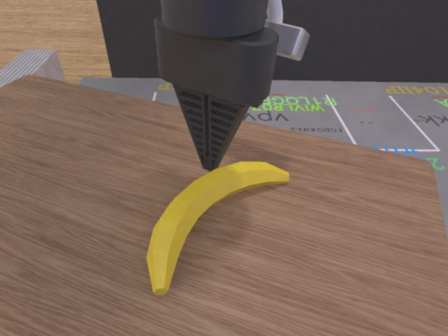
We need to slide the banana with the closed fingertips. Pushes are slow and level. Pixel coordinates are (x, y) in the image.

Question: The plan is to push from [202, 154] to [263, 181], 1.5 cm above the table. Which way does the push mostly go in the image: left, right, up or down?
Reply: right

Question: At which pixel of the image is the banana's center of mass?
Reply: [208, 201]

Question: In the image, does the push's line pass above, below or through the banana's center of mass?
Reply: Above it

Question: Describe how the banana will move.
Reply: It slides, and turns clockwise by about 25° (seen from above).
